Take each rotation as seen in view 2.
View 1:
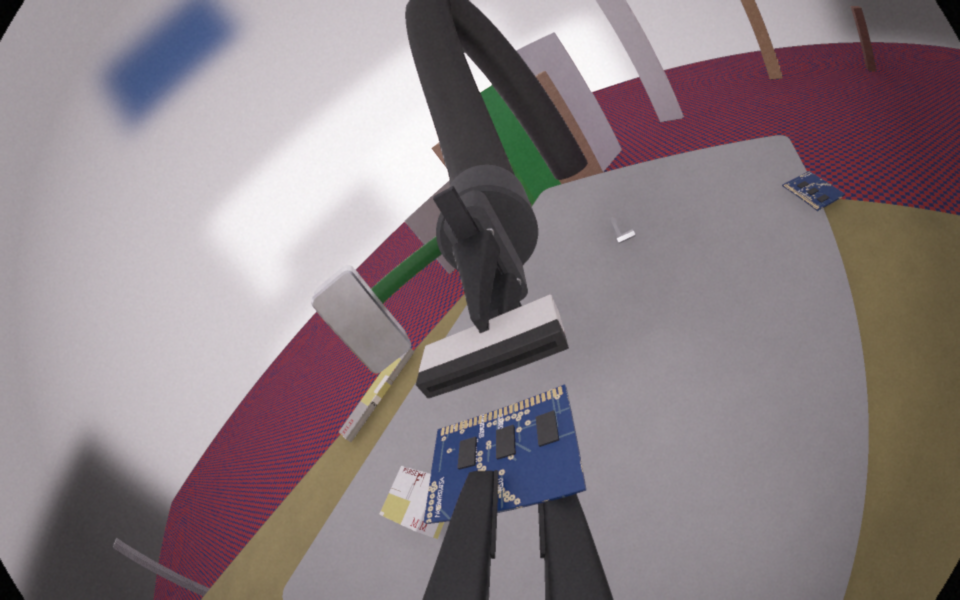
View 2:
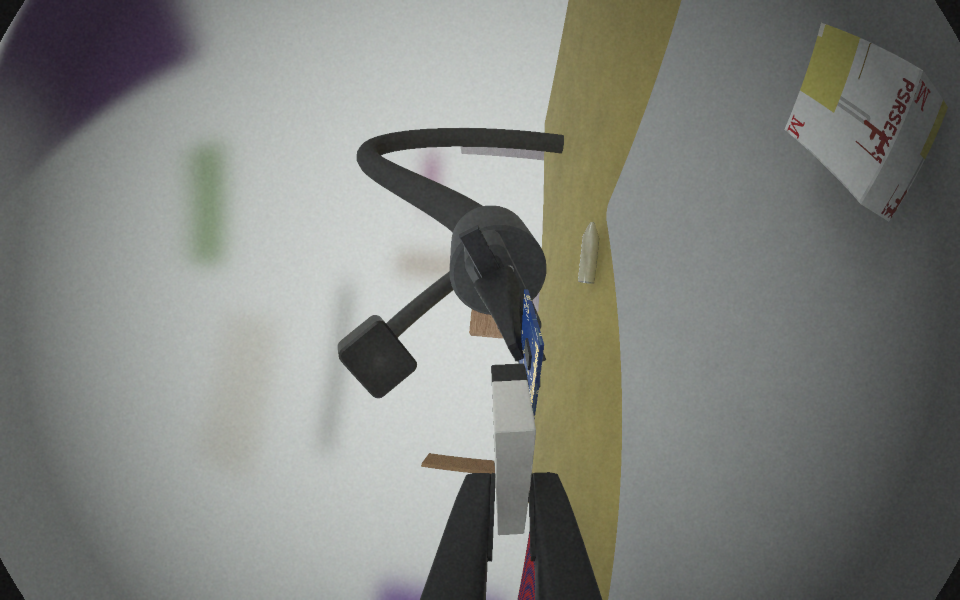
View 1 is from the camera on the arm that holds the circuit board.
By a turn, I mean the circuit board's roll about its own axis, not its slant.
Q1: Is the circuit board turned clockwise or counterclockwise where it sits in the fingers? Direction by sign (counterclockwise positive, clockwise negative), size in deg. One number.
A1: -26
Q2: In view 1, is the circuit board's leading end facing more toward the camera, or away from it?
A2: away
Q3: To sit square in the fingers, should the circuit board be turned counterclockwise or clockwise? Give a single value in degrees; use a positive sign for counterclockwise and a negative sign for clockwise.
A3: 26
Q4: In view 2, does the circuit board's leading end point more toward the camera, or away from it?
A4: toward
